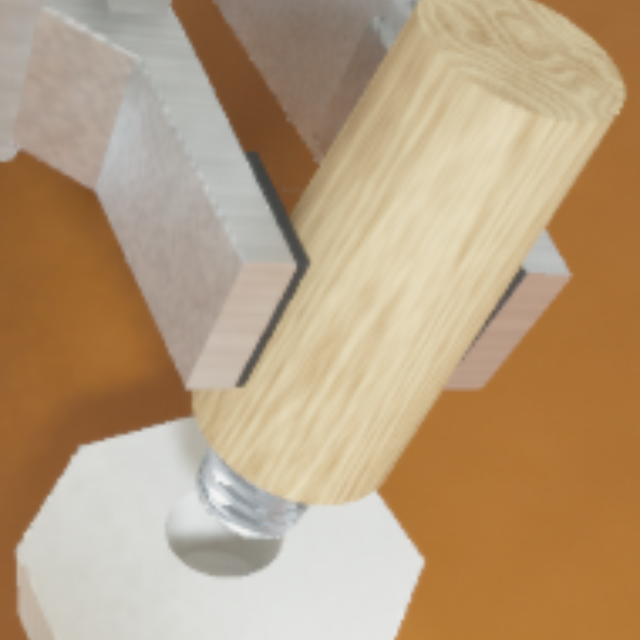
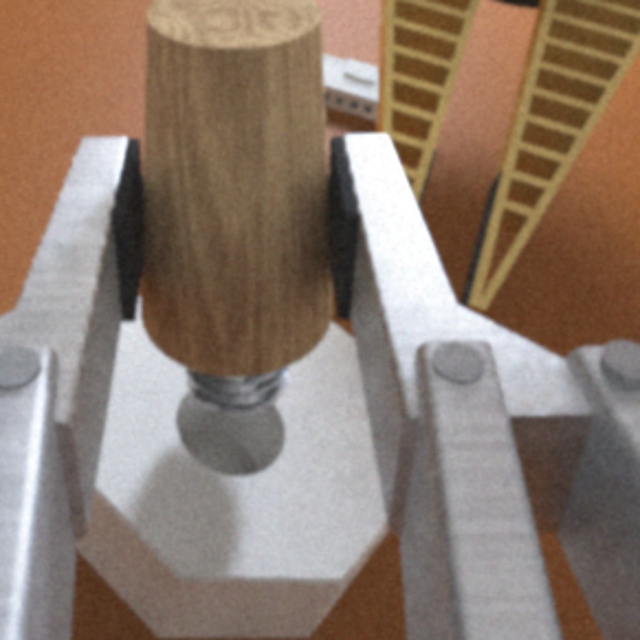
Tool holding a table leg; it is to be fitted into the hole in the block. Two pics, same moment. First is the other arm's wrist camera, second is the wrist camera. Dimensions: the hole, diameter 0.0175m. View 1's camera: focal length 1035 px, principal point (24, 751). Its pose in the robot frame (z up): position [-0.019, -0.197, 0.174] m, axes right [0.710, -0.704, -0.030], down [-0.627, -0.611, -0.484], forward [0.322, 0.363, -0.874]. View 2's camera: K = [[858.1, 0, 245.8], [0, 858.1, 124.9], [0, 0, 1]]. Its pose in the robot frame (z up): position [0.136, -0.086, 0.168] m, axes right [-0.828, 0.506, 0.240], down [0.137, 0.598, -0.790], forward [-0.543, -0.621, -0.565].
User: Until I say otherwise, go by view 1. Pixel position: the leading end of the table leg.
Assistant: (246, 496)

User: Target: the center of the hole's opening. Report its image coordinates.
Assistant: (224, 531)

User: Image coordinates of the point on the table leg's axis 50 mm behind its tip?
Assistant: (456, 156)

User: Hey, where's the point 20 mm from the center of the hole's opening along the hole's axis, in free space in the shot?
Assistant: (245, 428)

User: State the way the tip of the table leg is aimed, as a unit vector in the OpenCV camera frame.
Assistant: [-0.22, 0.45, 0.87]

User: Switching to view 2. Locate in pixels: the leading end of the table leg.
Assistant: (237, 377)

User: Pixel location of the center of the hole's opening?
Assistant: (231, 424)

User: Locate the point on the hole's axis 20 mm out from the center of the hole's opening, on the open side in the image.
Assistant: (263, 342)

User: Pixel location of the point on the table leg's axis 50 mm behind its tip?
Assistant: (234, 87)

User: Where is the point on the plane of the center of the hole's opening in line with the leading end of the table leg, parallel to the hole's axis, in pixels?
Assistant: (223, 412)

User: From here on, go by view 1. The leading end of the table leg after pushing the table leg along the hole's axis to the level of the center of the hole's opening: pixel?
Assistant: (236, 539)

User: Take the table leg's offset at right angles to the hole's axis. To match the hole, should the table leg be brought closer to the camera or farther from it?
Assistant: Farther

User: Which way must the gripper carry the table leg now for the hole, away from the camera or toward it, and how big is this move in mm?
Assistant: Away from the camera, 1.2 mm.

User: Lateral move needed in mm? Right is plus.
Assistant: -2.0 mm

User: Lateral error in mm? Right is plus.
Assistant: 2.0 mm

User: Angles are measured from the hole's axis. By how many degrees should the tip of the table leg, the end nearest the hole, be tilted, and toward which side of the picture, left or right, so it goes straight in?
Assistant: 15° to the right

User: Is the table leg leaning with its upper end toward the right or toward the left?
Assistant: Its upper end is leaning toward the right.

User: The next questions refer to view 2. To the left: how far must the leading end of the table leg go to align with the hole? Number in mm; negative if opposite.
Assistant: -1.7

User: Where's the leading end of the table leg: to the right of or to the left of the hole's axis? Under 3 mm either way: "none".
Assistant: none
